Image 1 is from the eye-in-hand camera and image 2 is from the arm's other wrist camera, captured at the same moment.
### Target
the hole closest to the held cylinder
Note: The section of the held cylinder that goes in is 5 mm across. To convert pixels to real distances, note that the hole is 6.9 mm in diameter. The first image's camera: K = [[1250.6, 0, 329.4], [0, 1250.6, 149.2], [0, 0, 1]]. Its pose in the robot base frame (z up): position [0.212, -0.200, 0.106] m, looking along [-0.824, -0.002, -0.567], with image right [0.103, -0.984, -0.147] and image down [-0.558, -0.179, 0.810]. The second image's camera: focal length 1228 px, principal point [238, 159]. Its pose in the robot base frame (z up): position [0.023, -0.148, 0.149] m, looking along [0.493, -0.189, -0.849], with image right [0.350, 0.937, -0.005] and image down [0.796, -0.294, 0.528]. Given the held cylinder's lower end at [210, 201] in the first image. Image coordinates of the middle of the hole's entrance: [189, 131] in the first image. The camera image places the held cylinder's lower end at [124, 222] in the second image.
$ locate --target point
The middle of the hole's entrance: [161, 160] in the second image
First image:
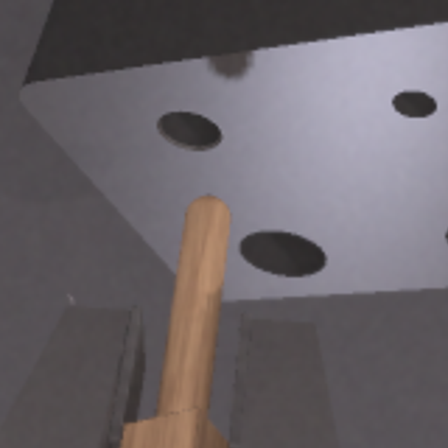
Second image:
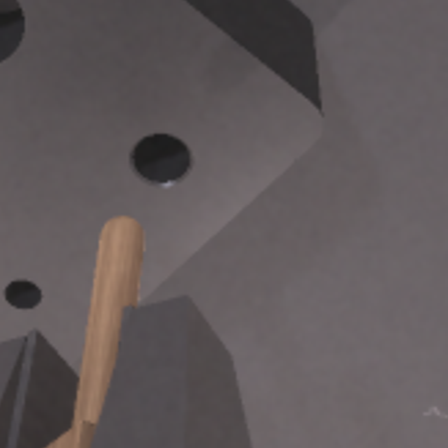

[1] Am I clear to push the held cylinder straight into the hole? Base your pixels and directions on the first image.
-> No. Tilt the held cylinder's back end 4 degrees to the left and 12 degrees away from the viewer, pivoting on its tip. Move the held cylinder 4 mm to the left and 2 mm away from the viewer. Then guide it straight in.
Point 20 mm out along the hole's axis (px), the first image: [149, 282]
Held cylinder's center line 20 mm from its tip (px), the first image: [190, 349]
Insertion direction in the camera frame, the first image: [0.15, -0.81, 0.57]
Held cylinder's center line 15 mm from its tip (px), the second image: [111, 326]
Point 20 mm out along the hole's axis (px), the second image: [150, 260]
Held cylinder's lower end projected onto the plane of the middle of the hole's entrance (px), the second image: [131, 177]
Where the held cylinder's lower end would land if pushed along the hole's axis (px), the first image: [226, 133]
